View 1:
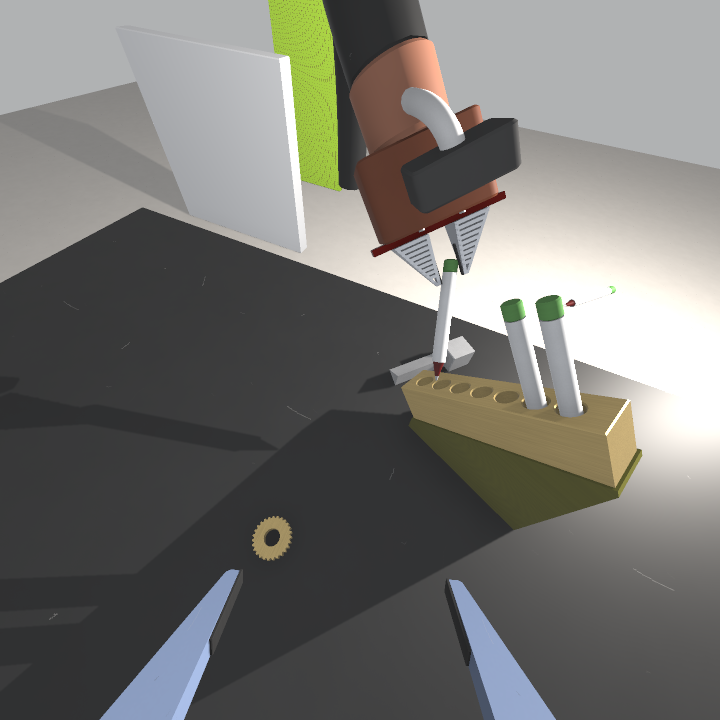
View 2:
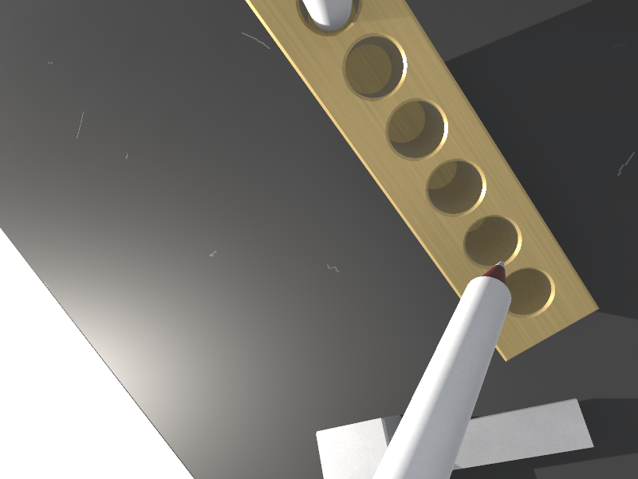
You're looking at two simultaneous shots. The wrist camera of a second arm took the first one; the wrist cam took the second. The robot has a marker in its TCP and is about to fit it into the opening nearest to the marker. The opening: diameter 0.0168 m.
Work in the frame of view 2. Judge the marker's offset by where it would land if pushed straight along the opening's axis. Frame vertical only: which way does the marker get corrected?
Toward the top
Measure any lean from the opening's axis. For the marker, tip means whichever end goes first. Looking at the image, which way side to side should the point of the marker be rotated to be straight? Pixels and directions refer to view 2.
Left
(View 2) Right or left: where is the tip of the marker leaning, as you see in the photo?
right
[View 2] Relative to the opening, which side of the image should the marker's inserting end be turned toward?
Left
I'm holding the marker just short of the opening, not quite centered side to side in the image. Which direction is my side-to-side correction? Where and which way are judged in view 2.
Leftward.
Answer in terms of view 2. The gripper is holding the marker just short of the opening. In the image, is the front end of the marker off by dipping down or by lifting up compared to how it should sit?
up
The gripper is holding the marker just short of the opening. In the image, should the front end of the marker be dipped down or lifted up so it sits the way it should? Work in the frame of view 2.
down
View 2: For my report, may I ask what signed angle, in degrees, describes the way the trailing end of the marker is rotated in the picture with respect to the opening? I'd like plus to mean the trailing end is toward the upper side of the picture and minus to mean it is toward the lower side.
-11°
